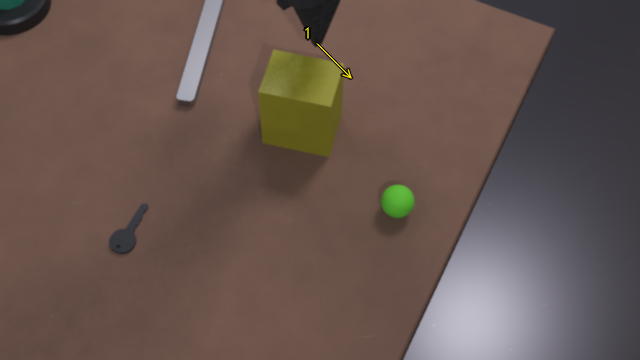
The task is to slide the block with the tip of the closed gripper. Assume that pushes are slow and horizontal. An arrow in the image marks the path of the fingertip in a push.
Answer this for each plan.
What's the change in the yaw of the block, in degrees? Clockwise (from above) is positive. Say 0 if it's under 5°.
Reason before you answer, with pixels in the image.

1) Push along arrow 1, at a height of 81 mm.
Center of mass: (302, 104)
Path: (317, 43) to (350, 77)
Looking along the push, its line passes 41 mm left of the center of mass.
Pushing on the left turns it clockwise.
Answer: 17
